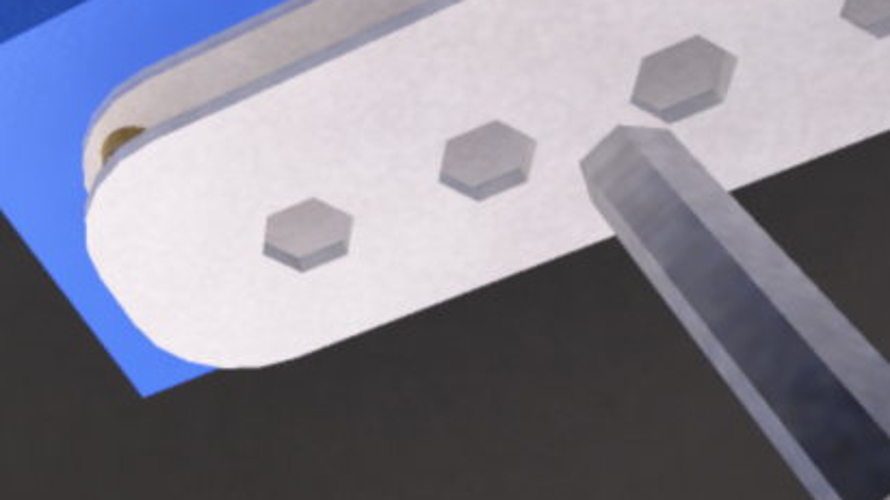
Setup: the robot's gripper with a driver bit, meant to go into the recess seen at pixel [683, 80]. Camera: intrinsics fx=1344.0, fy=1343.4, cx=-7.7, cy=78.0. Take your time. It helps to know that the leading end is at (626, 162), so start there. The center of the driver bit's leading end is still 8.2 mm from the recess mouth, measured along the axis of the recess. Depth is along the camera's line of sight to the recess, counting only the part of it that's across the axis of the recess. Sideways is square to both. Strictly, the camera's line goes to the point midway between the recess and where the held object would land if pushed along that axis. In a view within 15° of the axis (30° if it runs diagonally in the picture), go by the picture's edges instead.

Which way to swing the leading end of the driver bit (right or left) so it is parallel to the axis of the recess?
right
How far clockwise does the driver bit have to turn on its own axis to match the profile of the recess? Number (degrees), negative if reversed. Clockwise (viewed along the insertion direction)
24
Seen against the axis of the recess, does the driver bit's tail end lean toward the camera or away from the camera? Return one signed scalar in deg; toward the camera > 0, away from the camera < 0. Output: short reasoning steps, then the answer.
Leading end at (626, 162)
20 mm back along its center line: (787, 355)
If it were straight, that would be at (763, 388)
The difference has a component of 18.7 px toward the camera
At about 13.12 px/mm, that's 18.7 / 13.12 = 1.4 mm
Its tail end leans asin(1.4 / 20) = 4° that way, so its leading end points away from the camera
Answer: 4
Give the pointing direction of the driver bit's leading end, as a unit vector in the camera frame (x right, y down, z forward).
[0.00, -0.45, 0.89]
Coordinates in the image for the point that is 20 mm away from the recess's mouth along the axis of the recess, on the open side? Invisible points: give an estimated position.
(821, 271)
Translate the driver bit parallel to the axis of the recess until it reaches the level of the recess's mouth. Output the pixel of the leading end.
(584, 93)
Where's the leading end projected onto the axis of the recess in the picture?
(733, 149)
